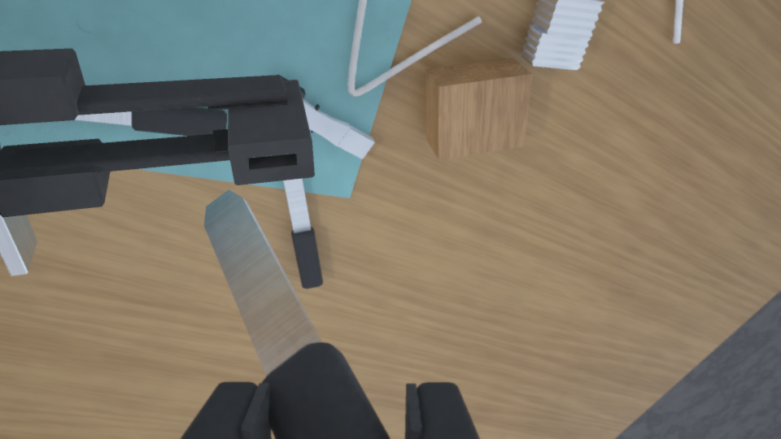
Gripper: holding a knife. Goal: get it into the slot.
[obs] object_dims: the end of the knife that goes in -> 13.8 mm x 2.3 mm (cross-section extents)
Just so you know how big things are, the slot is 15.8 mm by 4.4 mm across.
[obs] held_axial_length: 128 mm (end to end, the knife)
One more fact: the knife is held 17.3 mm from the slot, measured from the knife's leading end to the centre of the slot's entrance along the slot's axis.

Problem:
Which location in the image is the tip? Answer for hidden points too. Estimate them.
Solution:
(218, 199)

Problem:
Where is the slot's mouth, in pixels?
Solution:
(272, 162)

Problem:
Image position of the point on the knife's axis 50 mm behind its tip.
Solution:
(271, 309)

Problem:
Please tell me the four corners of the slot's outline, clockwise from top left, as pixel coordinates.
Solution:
(247, 158), (296, 153), (297, 165), (249, 170)

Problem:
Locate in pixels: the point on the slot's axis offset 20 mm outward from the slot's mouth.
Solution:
(276, 196)

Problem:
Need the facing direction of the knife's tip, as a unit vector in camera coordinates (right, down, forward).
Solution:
[-0.46, -0.56, 0.69]

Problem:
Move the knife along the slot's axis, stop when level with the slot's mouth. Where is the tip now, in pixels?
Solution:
(219, 168)

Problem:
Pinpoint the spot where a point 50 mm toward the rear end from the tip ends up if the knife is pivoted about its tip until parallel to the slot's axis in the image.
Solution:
(215, 323)

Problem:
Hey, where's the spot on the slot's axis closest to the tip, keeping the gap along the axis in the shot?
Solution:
(276, 191)

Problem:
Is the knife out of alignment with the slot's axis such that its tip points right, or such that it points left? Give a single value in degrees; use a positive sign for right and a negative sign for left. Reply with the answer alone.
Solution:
-15

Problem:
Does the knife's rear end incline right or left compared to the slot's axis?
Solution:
Right

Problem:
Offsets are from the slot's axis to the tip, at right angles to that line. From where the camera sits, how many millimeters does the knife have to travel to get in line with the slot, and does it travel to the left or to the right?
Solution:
17 mm, to the right

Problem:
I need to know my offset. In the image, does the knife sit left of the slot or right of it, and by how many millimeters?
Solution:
Left of it, 17 mm

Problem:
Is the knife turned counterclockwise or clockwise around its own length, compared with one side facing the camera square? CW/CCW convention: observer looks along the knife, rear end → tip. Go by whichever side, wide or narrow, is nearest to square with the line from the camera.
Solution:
Counterclockwise

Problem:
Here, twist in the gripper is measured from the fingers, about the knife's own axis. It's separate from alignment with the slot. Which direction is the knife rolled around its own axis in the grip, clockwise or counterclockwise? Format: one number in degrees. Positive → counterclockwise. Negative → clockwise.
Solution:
+28

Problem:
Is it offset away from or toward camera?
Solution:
Away

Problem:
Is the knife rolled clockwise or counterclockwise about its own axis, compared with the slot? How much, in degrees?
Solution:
Counterclockwise, 28°
